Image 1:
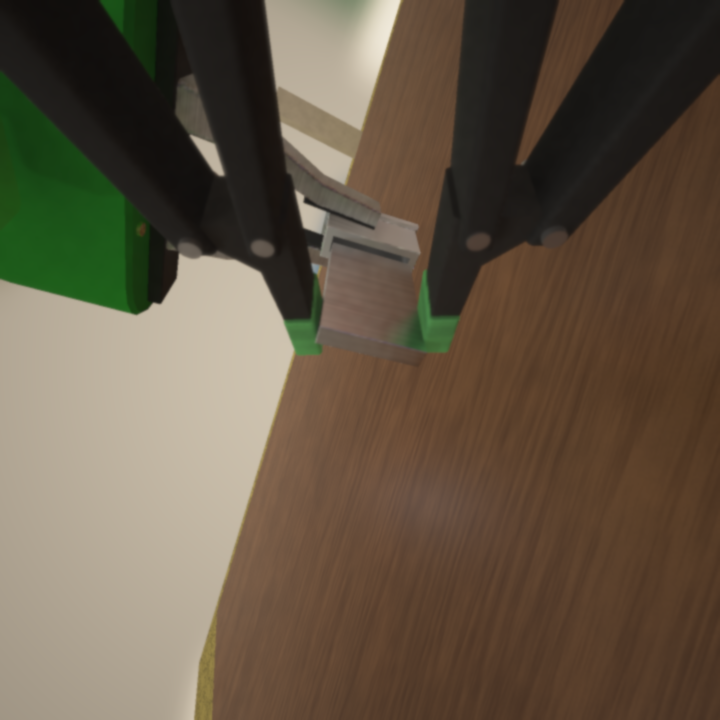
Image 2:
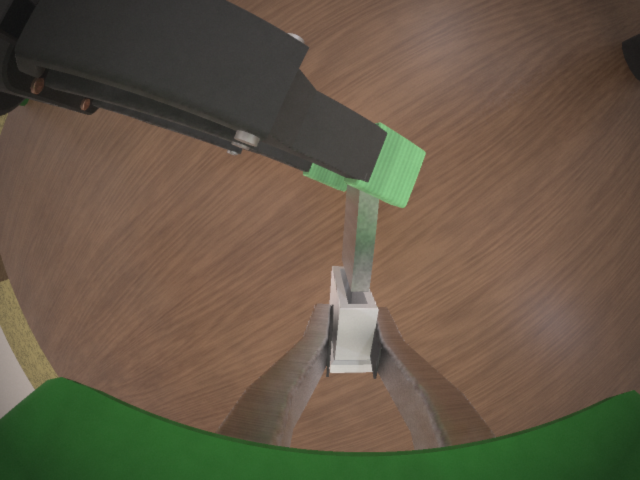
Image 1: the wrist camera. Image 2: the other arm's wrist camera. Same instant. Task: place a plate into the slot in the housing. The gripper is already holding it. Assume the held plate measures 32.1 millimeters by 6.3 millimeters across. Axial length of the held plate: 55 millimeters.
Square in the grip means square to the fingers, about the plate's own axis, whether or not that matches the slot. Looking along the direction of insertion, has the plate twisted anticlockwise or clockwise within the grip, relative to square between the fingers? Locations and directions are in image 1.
clockwise
